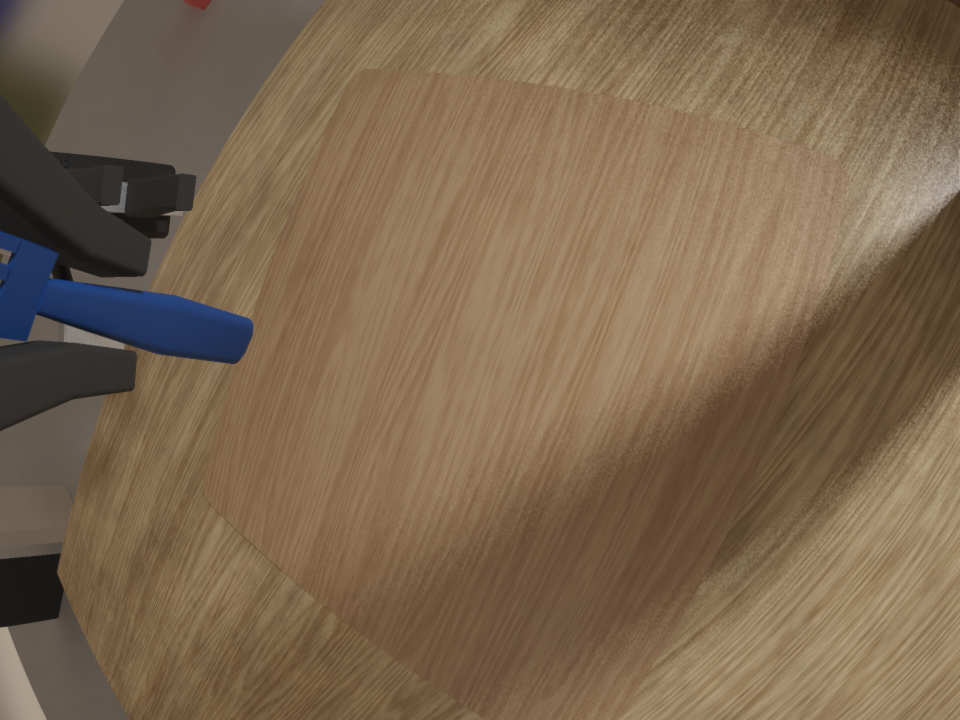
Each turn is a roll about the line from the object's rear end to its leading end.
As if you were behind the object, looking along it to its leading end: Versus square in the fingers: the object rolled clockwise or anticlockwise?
clockwise
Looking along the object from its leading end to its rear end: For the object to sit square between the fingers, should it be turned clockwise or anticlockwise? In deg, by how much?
22 deg clockwise
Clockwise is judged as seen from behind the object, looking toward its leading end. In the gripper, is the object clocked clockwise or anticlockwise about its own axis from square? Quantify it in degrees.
22 deg clockwise
